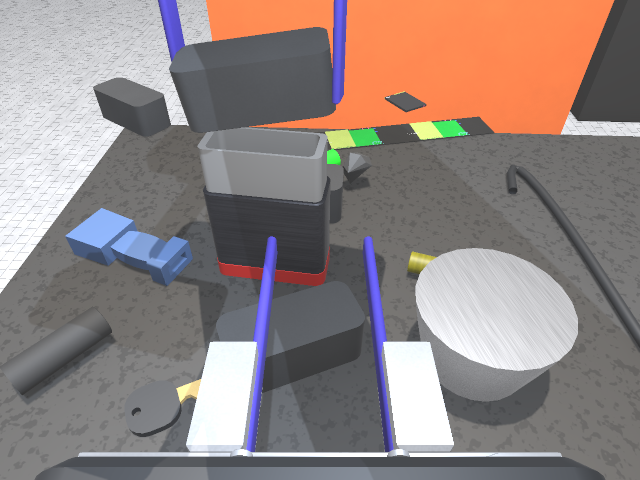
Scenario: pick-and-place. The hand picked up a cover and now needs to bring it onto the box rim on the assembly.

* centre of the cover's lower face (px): [263, 108]
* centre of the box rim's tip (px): [263, 141]
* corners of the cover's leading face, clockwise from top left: [197, 102], [332, 84], [337, 115], [187, 135]
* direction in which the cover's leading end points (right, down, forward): [0.11, 0.71, 0.69]
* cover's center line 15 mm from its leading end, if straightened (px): [260, 75]
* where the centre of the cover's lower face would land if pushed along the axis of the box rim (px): [266, 138]

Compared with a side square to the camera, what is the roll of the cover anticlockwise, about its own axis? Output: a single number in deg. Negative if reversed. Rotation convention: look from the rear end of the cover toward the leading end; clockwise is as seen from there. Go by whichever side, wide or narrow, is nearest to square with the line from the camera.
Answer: -8.1

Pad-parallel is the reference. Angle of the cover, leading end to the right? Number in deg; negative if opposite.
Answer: 6.0

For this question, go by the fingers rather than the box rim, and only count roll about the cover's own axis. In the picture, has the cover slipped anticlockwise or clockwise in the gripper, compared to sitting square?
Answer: anticlockwise

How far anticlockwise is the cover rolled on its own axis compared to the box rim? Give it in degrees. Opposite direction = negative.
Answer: 11.9

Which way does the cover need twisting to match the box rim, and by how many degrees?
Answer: Clockwise, 11.9°

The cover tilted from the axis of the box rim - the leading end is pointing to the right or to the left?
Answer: right

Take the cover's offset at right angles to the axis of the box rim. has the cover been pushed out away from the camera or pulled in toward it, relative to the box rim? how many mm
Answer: pushed out away from the camera, 2 mm

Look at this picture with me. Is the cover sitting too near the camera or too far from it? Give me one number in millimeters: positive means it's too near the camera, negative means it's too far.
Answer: -2 mm
